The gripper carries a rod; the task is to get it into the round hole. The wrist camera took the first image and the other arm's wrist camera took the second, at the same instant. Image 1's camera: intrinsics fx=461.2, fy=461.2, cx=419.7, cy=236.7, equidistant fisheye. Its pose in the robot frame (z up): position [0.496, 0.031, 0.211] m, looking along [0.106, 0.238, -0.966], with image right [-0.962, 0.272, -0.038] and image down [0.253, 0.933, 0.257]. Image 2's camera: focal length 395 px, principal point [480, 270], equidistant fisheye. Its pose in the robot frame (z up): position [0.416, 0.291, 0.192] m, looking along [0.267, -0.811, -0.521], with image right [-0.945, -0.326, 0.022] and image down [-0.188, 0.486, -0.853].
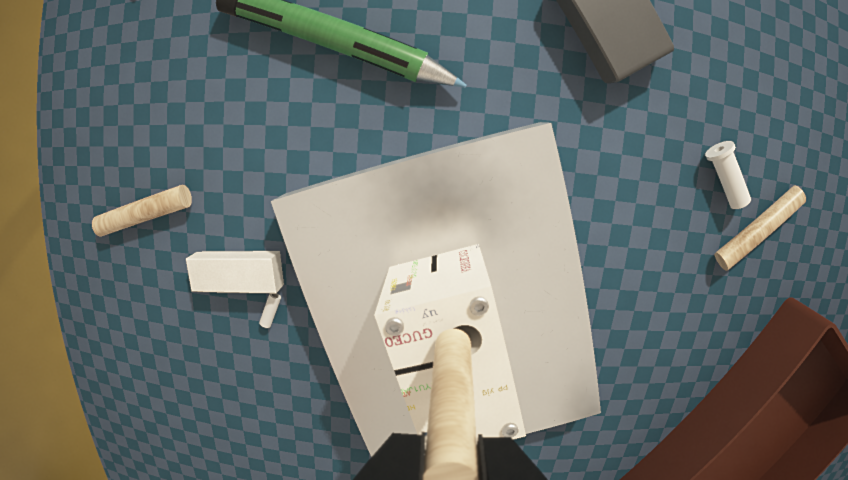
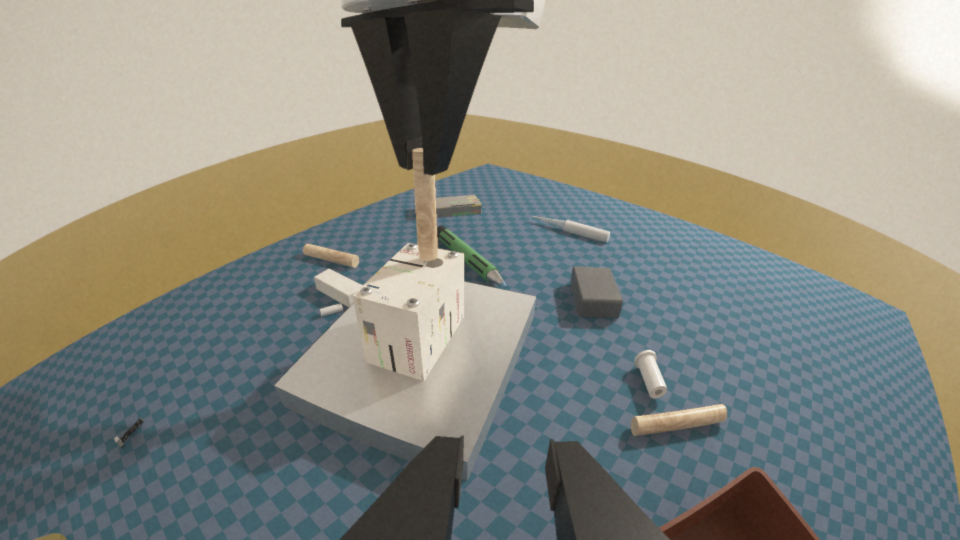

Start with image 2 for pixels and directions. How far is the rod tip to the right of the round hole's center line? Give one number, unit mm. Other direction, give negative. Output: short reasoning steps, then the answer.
Leading end at [428, 256], round hole at [433, 262]
Gap along the axis ≈ 3.0 mm
Pushed straight in, it lands at [428, 260]
Its miss has a component of 4.6 px left
Scale that way ≈ 1.64 px/mm
Offset = 4.6 / 1.64 = 2.8 mm
Answer: -2.8

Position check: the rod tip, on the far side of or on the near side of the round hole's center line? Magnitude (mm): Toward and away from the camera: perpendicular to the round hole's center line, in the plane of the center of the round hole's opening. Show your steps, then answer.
Image 2: leading end at [428, 256], round hole at [433, 262]
Image 1: leading end at [453, 344], round hole at [464, 340]
Let g be the gap along the axis, d the offset away from image 2's camera, and s the offset to the right in image 2
s ≈ -2.8 mm
In image 2 it looks 4.0 mm out along the axis: 0.86 g + 0.5 d = 4.0
In image 1 it looks 0.8 mm out along the axis: 0.47 g - 0.73 d - 0.5 s = 0.8
Solving: g = 3.0 mm, d = 2.8 mm
Answer: Far side, 2.8 mm

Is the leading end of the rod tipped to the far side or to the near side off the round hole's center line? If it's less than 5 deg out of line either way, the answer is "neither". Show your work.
Leading end at [428, 256]
30 mm back along its center line: [425, 210]
If it were straight, that would be at [426, 210]
The difference has a component of 0.7 px to the far side
At about 0.67 px/mm, that's 0.7 / 0.67 = 1.0 mm
Its back end leans asin(1.0 / 30) = 2° that way, so its leading end points to the near side
Answer: neither

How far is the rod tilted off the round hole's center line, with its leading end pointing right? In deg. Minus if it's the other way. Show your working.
Leading end at [428, 256]
30 mm back along its center line: [425, 210]
If it were straight, that would be at [426, 210]
The difference has a component of 0.6 px left
At about 1.74 px/mm, that's 0.6 / 1.74 = 0.3 mm
Its back end leans asin(0.3 / 30) = 1° that way, so its leading end points right
Answer: 1
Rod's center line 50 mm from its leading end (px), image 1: [451, 438]
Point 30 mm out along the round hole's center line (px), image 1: [469, 389]
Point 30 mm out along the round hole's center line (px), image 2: [431, 217]
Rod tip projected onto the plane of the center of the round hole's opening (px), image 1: [452, 340]
